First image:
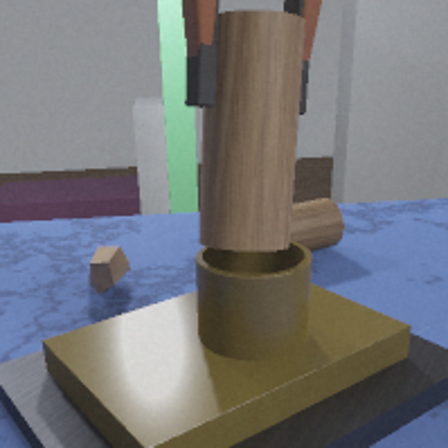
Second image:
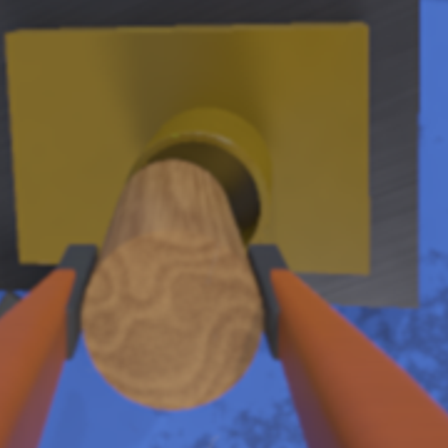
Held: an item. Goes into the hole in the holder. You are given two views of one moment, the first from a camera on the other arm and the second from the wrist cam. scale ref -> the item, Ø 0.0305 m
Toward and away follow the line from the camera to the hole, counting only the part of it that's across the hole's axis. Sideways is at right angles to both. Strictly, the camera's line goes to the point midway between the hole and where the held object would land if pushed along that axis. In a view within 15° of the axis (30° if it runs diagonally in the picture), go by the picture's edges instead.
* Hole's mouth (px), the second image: [195, 204]
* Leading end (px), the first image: [243, 243]
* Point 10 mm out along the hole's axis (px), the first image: [253, 226]
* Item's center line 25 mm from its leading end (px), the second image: [172, 245]
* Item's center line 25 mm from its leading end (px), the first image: [247, 167]
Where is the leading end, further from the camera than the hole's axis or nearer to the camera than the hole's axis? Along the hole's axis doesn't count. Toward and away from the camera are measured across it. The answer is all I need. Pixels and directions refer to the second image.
Further
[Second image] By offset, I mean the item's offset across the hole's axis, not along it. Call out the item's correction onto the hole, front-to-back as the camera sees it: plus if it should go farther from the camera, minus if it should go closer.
-4 mm
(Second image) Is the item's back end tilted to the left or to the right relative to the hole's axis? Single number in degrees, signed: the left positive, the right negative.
-6
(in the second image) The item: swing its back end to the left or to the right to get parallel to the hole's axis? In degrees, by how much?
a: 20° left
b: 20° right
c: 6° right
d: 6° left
d
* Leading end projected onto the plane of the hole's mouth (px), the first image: [243, 259]
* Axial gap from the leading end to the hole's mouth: 6 mm
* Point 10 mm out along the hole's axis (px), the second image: [190, 218]
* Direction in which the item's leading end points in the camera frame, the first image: [-0.03, 0.97, 0.24]
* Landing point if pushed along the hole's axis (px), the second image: [175, 210]
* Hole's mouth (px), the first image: [253, 254]
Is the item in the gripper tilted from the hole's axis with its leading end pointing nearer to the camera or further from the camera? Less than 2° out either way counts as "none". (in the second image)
Further
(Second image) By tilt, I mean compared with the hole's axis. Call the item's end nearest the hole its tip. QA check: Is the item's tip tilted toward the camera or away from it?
The tip is tilted 10° away from the camera.
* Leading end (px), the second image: [172, 217]
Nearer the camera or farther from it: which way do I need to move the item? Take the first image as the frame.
Farther from it.
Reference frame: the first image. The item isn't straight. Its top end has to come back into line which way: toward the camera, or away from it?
toward
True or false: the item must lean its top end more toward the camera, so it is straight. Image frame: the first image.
True
